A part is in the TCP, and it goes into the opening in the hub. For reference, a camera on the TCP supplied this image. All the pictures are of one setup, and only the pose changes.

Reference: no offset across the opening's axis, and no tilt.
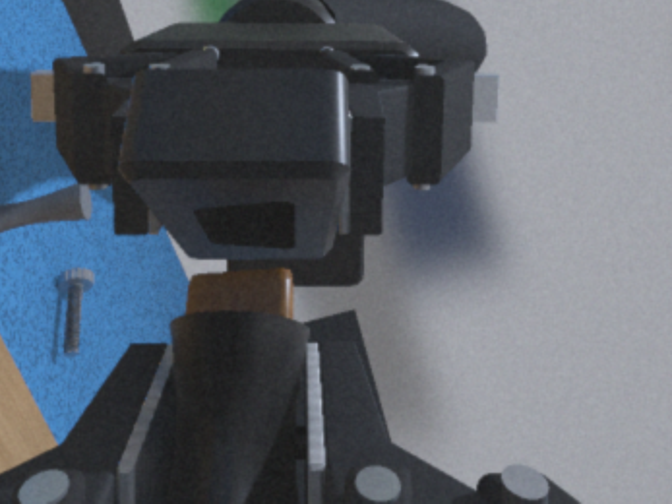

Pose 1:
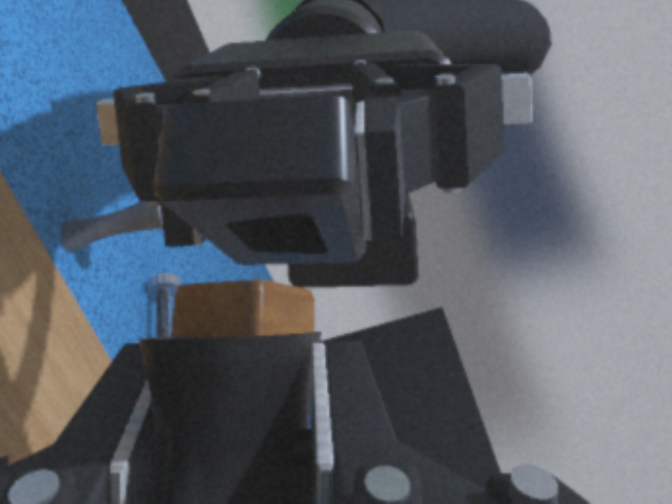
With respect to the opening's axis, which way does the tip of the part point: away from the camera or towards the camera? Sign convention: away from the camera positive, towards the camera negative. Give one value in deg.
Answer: -5
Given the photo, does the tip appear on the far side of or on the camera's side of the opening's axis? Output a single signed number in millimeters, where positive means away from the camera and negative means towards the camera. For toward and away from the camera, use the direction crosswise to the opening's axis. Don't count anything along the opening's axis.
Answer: -14.1
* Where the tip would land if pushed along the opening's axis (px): (250, 218)

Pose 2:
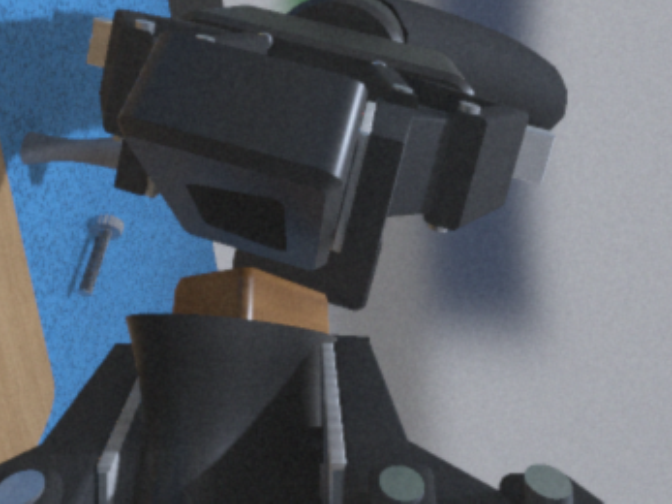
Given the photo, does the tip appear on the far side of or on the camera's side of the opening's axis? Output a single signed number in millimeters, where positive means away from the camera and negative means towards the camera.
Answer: 3.0
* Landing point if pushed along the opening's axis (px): (269, 231)

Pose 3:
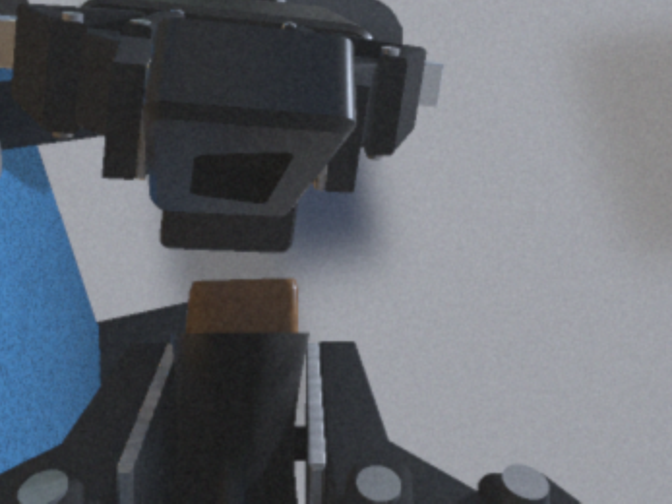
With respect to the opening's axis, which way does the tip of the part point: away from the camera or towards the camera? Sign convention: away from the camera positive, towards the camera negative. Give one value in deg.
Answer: -3
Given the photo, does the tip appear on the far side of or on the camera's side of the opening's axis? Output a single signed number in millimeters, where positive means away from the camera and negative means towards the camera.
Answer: -4.0
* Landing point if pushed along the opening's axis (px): (248, 173)

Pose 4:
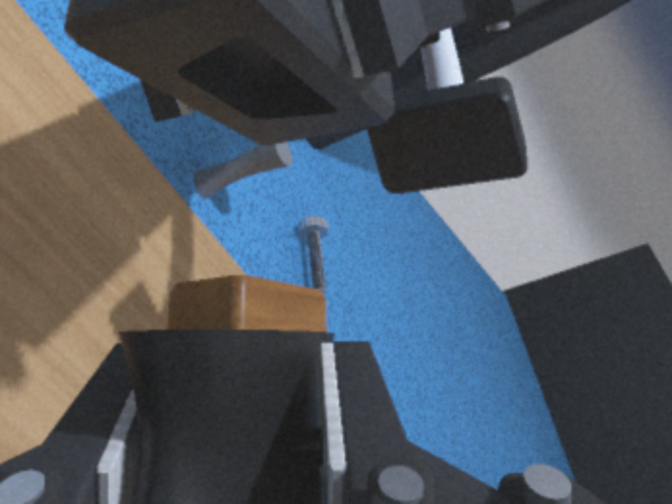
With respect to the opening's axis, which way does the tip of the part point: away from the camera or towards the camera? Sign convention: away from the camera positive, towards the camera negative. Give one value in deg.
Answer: 0
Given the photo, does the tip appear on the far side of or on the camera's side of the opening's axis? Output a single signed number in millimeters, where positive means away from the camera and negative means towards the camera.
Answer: 13.8
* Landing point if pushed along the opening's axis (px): (252, 118)

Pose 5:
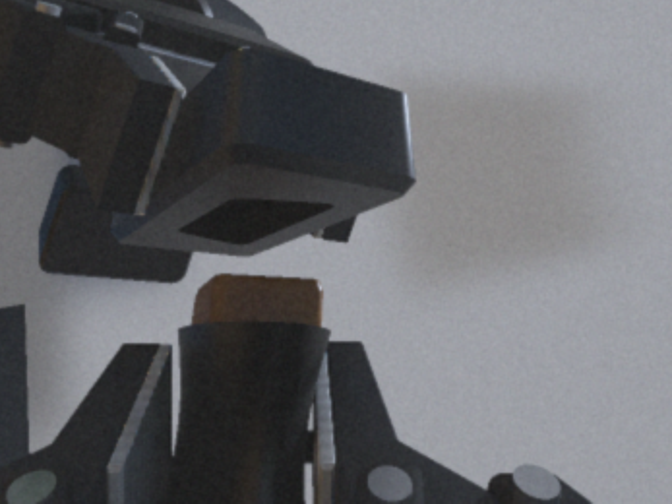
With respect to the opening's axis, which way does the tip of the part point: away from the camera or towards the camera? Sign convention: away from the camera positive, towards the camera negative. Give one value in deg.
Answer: -2
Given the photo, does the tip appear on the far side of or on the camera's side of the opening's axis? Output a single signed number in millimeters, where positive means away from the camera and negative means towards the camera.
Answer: 1.5
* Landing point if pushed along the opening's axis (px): (253, 224)

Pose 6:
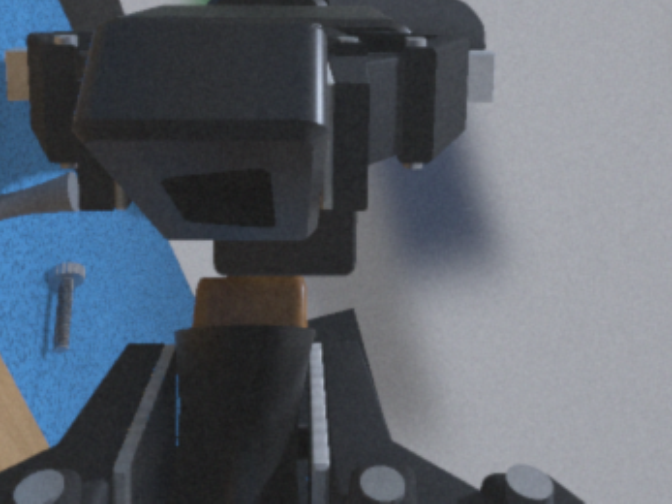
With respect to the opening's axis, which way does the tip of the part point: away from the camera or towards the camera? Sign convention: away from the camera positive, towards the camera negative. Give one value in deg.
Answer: -3
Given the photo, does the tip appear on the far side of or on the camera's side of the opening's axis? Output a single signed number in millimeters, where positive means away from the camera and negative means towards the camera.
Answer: 8.3
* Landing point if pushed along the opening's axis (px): (247, 216)

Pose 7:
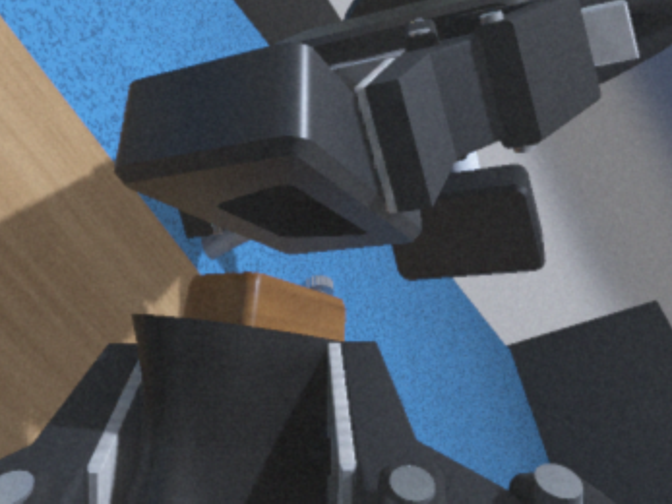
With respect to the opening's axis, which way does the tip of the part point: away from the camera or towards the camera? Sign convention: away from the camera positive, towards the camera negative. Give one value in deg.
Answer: -3
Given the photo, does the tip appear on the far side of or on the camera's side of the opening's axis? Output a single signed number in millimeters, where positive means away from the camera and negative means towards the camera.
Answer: 2.3
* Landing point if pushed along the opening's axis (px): (269, 221)
